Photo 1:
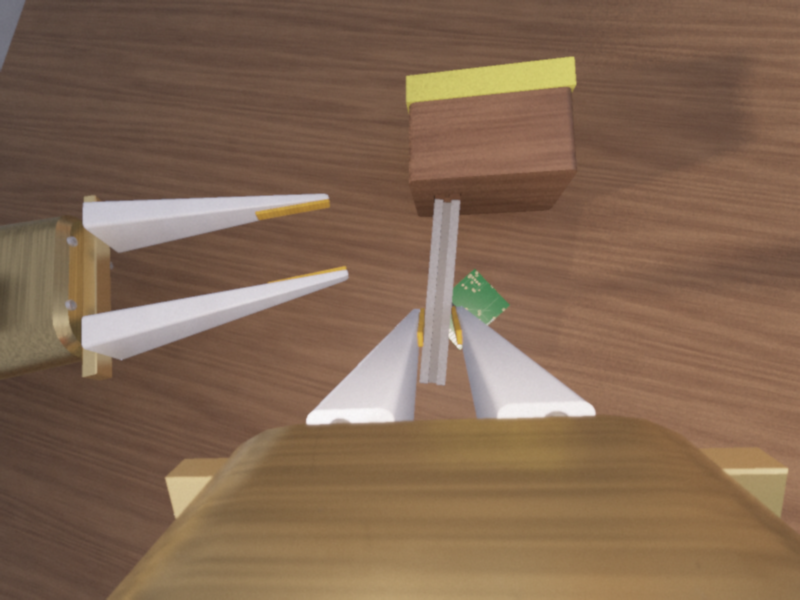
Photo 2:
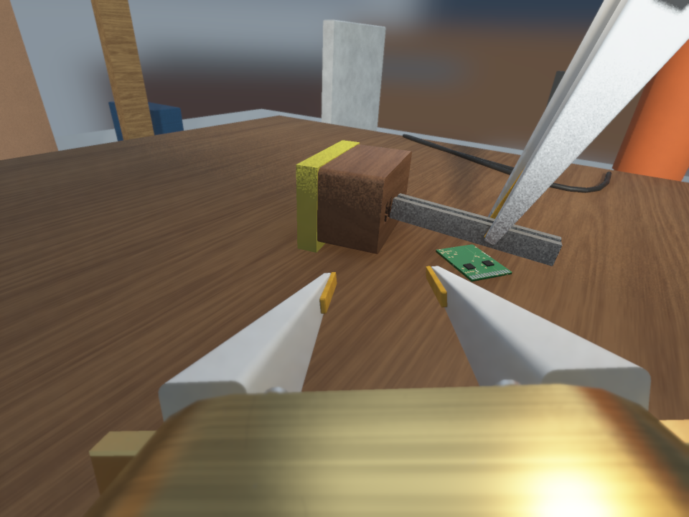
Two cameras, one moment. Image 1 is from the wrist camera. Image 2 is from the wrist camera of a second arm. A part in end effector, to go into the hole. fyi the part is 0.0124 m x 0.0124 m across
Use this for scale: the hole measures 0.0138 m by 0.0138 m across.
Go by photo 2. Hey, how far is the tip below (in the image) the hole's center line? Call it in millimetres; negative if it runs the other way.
-3.9
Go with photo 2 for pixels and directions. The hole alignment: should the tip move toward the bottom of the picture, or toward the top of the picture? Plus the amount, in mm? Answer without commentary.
3.9 mm down
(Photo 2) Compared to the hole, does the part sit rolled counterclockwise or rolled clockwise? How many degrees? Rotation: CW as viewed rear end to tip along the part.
2.3 deg clockwise
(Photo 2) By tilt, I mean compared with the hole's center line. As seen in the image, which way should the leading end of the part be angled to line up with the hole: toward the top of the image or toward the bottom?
bottom
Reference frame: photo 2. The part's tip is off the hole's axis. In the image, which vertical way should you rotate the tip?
Down
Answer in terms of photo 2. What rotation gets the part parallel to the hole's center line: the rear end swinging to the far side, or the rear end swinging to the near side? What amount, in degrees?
3.7 deg to the far side
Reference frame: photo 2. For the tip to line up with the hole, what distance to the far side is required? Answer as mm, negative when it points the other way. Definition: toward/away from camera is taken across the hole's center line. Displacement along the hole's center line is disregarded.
1.5
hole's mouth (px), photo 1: (447, 200)
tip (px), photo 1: (447, 203)
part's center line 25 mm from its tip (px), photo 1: (443, 251)
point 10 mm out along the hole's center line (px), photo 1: (447, 218)
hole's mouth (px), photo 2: (387, 210)
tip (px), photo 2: (394, 205)
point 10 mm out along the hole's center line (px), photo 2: (403, 213)
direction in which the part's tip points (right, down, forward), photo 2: [-0.89, -0.32, 0.34]
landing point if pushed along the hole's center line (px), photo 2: (388, 204)
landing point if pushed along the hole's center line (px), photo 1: (447, 196)
